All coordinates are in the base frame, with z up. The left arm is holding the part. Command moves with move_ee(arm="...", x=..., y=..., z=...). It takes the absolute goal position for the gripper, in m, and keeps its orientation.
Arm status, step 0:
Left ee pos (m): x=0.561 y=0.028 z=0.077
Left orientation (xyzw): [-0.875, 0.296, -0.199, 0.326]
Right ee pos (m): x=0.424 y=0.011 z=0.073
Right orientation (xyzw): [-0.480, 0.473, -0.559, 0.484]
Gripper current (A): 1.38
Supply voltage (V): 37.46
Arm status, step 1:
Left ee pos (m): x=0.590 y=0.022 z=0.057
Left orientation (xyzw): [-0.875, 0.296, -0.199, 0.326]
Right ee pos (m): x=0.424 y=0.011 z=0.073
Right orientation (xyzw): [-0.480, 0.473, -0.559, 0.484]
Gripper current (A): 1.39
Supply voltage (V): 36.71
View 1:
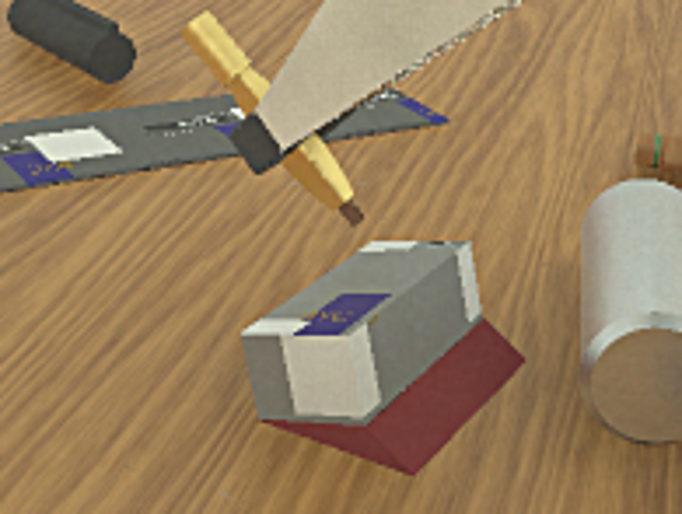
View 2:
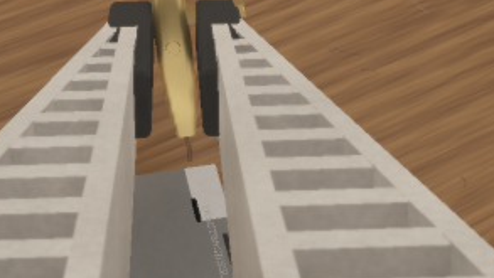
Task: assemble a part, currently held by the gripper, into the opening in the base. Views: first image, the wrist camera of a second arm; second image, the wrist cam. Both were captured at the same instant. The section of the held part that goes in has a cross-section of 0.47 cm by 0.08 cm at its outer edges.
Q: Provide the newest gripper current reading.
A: 1.39 A
